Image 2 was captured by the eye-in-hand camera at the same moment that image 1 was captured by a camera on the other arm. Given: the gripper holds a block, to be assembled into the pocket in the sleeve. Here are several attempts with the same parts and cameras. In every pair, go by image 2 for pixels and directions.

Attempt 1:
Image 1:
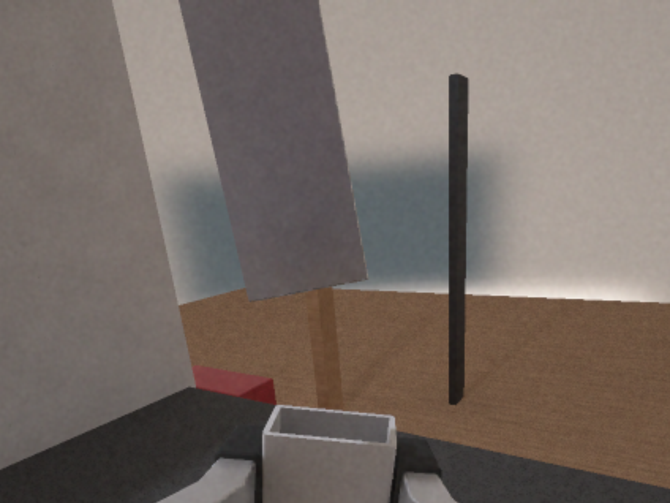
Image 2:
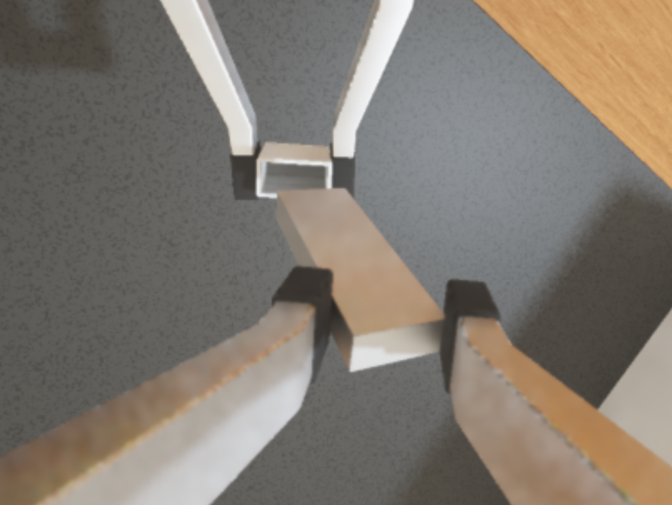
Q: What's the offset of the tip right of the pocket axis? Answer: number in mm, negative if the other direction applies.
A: 6
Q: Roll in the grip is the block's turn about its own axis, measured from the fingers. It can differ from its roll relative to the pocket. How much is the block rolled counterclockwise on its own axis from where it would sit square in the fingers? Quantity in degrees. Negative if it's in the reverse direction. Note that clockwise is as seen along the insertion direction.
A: -4
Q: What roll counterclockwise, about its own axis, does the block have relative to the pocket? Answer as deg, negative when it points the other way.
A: 0
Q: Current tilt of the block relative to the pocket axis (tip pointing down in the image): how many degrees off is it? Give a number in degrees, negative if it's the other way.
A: -11
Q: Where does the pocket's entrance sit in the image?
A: [294, 179]
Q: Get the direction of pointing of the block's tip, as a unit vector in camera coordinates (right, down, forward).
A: [-0.44, -0.48, 0.76]

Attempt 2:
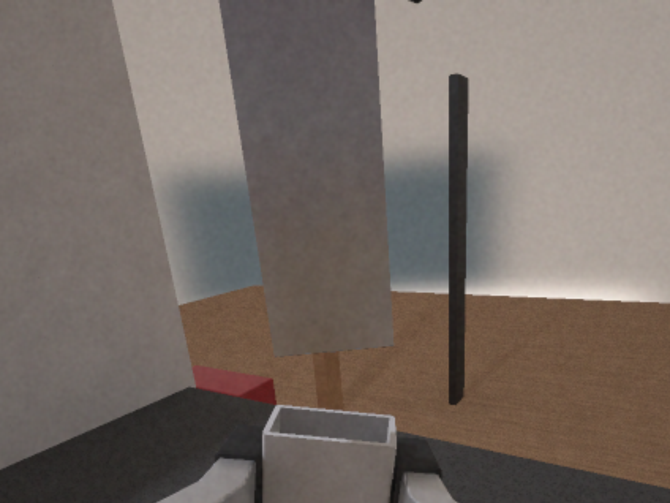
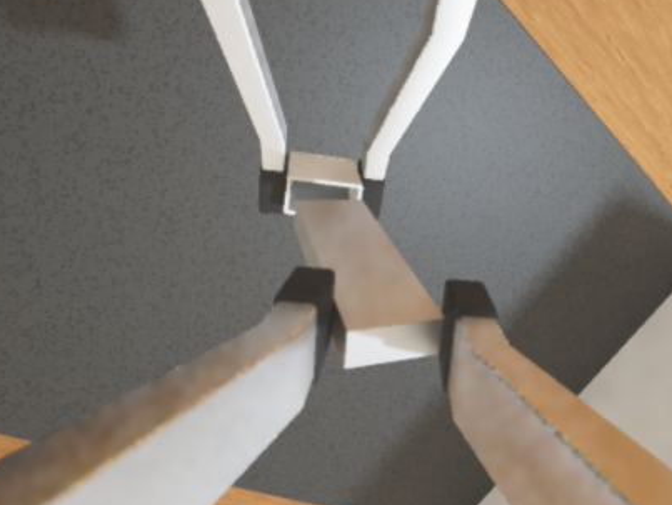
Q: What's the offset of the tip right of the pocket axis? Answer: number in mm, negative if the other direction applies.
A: 1
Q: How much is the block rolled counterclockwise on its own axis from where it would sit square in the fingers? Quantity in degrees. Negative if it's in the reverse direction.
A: -1
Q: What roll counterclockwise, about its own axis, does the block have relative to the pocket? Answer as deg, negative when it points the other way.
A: 5
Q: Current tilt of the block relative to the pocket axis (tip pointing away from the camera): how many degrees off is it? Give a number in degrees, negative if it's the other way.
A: -2
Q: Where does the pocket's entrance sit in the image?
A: [323, 199]
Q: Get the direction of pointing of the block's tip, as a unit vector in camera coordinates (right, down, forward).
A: [-0.36, -0.42, 0.83]

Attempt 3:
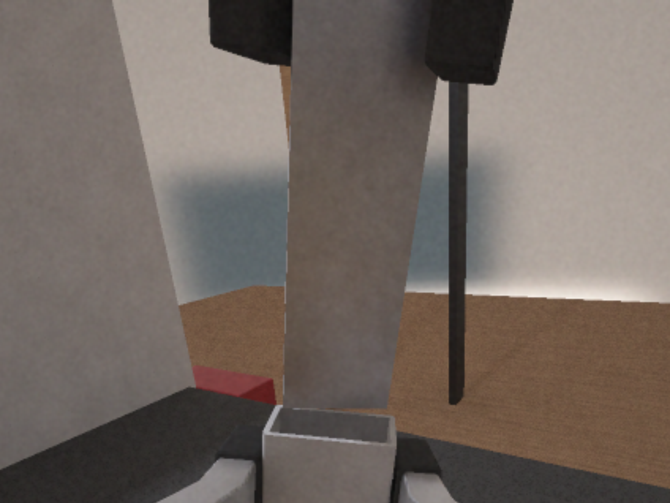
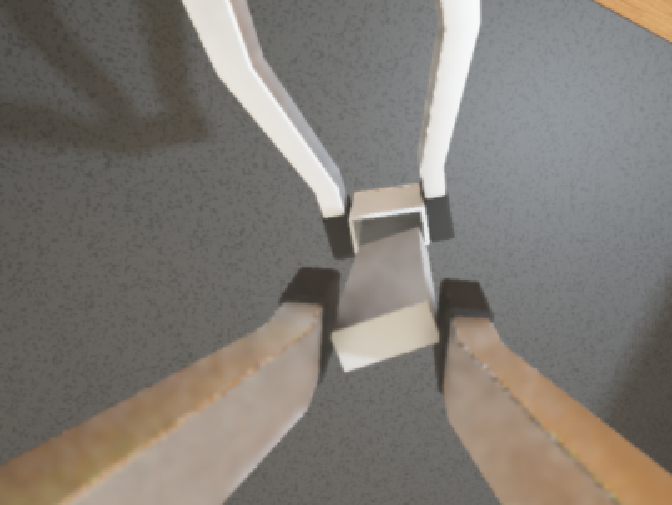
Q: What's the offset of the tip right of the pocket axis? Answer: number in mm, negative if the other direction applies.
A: 1
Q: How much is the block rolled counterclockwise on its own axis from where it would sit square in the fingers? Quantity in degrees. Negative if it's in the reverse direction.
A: 24
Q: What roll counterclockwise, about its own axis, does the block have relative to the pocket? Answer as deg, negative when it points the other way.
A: 11
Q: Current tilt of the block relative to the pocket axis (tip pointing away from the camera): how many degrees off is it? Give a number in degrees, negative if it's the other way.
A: 7
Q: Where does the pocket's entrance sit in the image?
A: [389, 231]
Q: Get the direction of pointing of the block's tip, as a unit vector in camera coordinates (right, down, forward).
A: [-0.02, -0.22, 0.97]

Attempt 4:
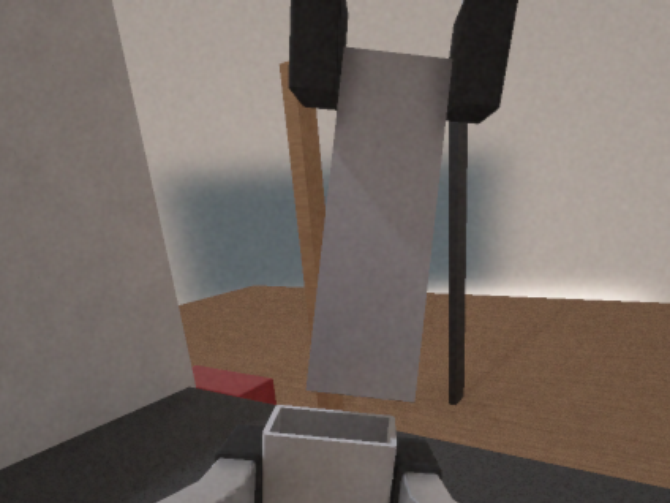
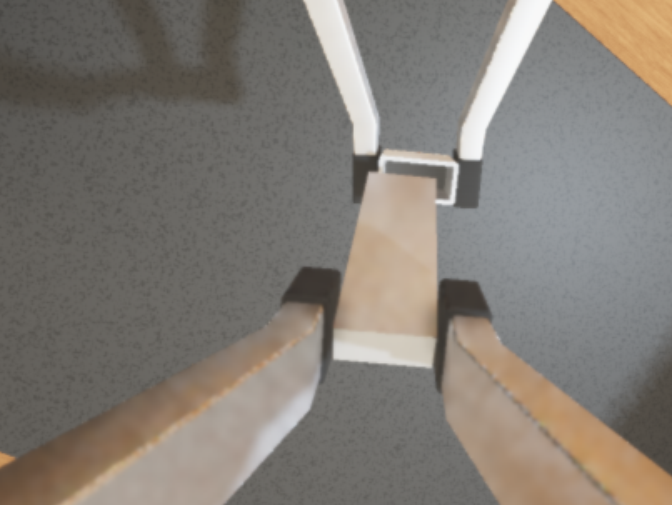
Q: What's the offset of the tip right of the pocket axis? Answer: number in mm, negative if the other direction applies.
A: -6
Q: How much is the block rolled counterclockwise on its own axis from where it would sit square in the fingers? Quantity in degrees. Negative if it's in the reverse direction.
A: 0
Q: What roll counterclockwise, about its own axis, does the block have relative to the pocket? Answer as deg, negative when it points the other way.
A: 0
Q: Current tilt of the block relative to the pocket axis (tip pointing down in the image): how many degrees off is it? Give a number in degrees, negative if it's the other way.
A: -21
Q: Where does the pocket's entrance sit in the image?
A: [417, 180]
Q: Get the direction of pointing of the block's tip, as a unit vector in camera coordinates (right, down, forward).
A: [0.03, -0.56, 0.83]
